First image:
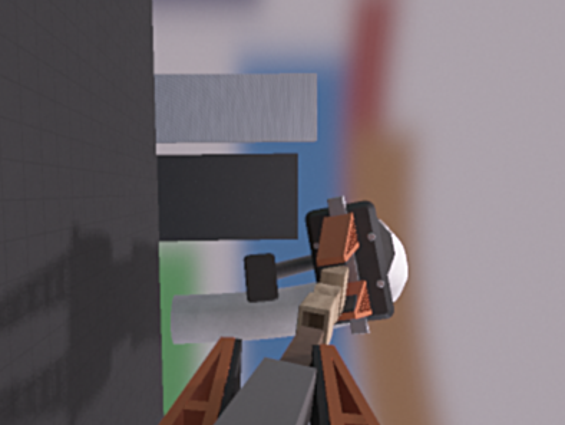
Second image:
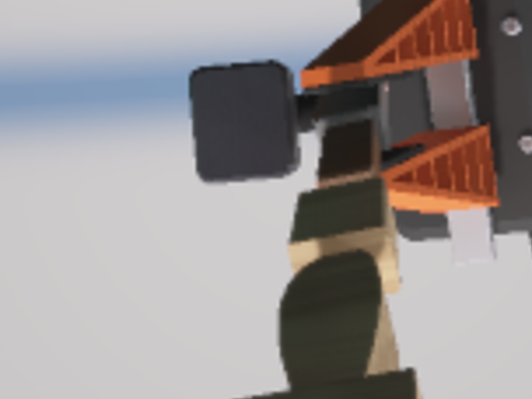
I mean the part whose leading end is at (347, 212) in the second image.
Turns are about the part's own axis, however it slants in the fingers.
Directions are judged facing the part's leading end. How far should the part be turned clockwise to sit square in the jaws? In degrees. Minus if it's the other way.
-18
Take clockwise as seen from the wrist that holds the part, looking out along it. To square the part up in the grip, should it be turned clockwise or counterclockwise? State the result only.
Clockwise
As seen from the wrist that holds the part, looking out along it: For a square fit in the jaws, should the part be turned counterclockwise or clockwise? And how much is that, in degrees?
18° clockwise
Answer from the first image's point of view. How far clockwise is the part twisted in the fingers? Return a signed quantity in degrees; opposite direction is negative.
18
